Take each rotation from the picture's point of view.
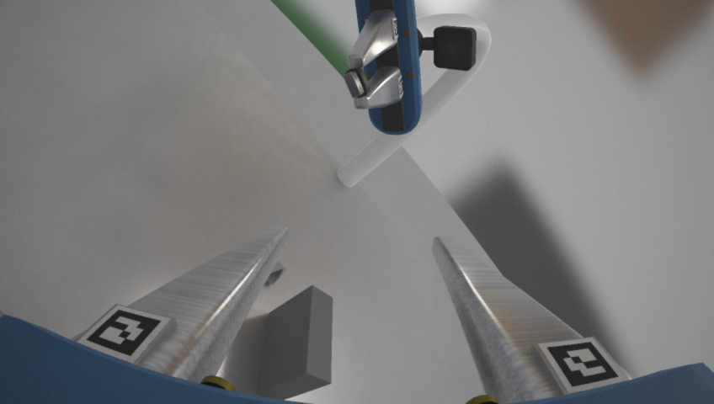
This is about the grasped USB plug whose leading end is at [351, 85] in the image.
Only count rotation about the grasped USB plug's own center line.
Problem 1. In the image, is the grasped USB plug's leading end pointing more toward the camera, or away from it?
toward

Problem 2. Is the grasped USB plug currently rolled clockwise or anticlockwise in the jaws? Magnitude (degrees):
anticlockwise, 18 degrees
